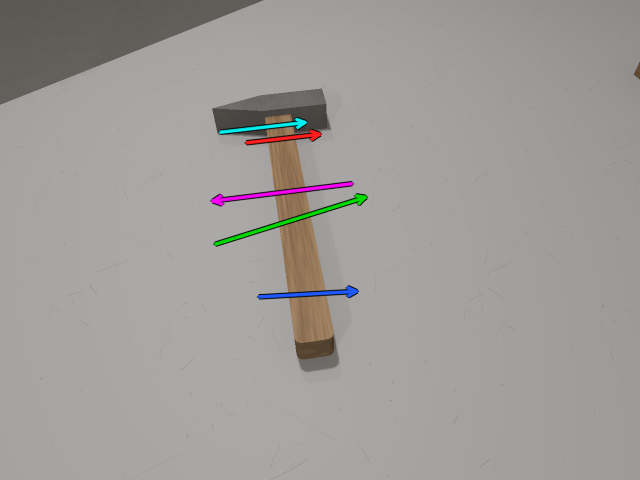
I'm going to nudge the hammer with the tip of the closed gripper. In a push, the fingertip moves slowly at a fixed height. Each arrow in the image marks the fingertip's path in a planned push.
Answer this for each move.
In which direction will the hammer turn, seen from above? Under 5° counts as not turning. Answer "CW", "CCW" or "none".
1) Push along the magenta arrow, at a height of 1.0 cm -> CW
